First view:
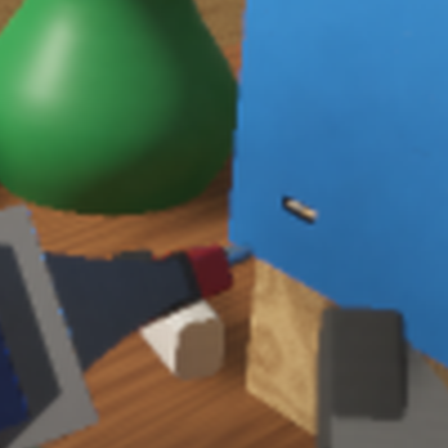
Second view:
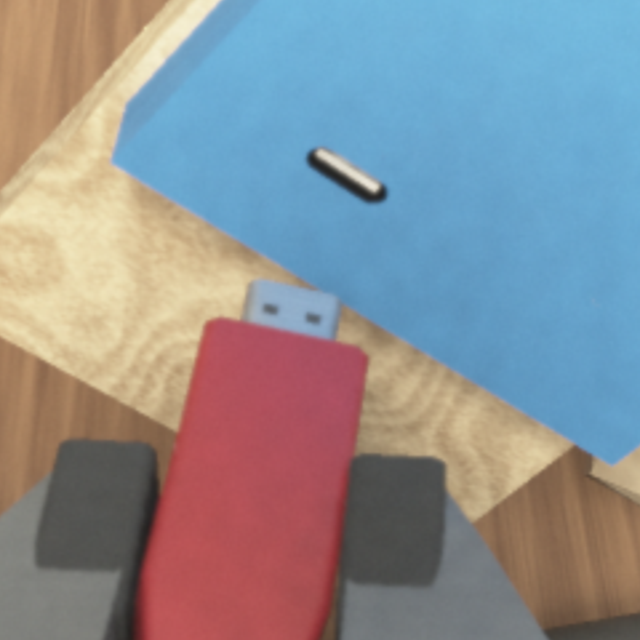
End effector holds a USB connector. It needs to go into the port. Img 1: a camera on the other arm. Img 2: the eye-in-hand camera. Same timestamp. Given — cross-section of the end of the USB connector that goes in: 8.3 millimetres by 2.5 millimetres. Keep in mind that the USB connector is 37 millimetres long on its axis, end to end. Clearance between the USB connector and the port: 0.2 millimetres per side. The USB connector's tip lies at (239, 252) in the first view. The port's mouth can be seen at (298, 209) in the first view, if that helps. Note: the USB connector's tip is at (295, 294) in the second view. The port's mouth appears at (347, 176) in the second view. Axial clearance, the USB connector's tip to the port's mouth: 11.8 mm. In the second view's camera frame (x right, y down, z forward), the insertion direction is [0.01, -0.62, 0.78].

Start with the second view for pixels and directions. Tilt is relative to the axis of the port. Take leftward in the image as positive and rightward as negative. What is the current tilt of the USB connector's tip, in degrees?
-3°
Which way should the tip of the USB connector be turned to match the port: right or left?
Left
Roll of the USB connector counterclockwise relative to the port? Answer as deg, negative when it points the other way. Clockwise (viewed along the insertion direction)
27
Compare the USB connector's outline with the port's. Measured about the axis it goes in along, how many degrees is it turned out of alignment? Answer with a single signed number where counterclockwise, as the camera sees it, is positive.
+27 degrees
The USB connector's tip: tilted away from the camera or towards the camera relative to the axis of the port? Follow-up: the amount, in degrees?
Towards, 5°
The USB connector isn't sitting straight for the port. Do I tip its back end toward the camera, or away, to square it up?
Toward
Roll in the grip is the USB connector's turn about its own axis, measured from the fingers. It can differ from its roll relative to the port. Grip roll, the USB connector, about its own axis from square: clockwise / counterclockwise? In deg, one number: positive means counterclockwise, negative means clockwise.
-10
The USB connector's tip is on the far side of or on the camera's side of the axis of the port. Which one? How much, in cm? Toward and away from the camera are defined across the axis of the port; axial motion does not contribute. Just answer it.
Far side, 0.40 cm
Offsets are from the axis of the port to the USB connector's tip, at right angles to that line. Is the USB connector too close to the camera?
No.
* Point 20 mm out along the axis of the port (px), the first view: (206, 237)
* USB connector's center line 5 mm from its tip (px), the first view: (216, 263)
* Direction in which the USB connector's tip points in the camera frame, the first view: [0.75, -0.25, 0.61]
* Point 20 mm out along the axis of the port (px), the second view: (332, 331)
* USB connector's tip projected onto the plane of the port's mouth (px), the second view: (306, 205)
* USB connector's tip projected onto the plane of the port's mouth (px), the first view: (292, 236)
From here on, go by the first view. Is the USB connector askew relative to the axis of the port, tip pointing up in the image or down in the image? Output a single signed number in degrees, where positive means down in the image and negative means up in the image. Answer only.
-5
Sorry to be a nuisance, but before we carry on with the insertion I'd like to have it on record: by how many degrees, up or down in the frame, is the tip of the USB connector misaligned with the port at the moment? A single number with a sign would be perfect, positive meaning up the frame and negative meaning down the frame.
+5°
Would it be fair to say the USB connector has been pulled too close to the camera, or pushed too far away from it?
pushed
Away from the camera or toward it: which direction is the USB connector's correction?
Toward the camera.
